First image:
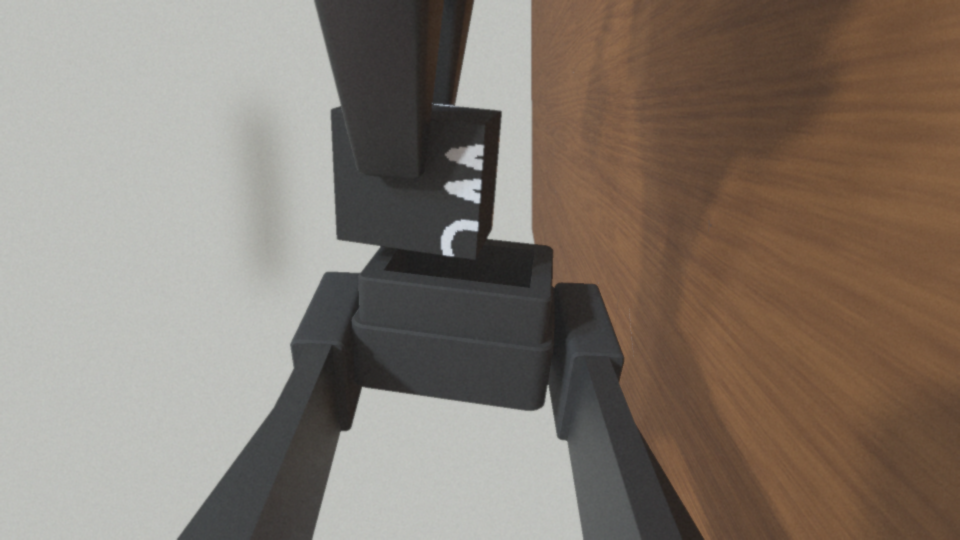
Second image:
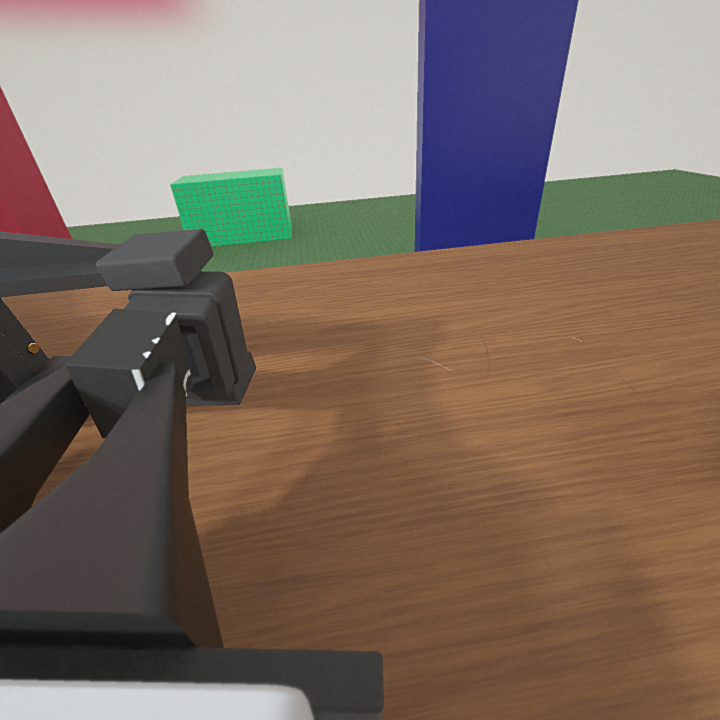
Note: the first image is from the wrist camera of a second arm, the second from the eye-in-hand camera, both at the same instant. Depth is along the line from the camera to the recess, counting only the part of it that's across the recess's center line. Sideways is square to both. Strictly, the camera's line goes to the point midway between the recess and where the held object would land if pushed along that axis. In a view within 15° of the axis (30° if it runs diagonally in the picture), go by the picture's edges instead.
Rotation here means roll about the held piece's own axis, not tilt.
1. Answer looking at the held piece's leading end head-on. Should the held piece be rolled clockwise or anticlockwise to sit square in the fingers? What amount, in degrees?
4.4° clockwise
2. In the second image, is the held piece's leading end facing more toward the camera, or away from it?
away
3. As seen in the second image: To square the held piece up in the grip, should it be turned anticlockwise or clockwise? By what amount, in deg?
4.4° anticlockwise
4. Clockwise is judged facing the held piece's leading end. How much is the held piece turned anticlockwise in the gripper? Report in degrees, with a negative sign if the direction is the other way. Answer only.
4.4
